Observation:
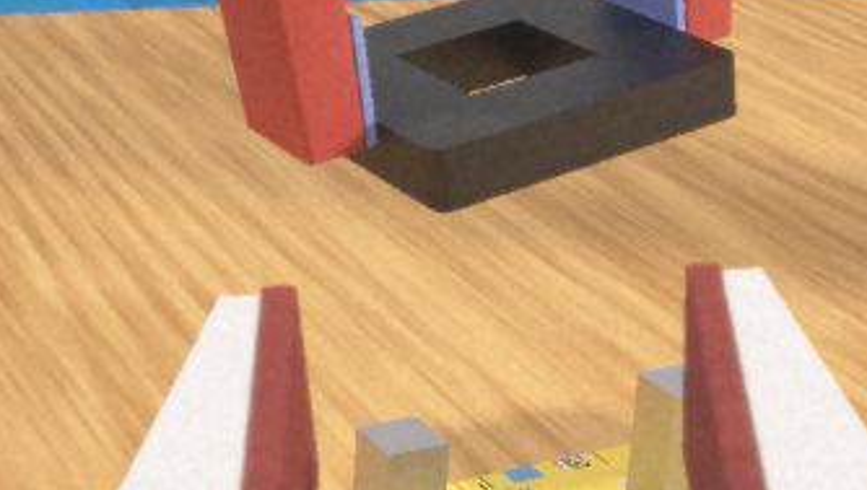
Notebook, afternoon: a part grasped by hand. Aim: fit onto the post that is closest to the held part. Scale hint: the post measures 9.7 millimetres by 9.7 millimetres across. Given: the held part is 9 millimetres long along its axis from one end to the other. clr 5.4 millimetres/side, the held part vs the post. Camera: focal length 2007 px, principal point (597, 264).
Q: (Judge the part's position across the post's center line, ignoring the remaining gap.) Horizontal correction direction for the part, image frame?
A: left

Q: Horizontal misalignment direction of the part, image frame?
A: right

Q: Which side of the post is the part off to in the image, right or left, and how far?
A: Right, 10.5 mm

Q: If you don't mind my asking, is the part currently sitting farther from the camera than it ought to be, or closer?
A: farther

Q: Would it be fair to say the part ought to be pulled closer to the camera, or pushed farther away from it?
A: pulled

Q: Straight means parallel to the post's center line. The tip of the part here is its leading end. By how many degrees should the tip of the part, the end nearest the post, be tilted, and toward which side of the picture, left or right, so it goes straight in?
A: 10° to the left

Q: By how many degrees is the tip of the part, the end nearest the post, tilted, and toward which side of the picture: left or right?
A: 10° to the right

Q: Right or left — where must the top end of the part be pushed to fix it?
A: It must be pushed to the right.

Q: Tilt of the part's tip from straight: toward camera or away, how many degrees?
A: Away, 5°

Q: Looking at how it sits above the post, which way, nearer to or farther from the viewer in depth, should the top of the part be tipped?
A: Away from the viewer
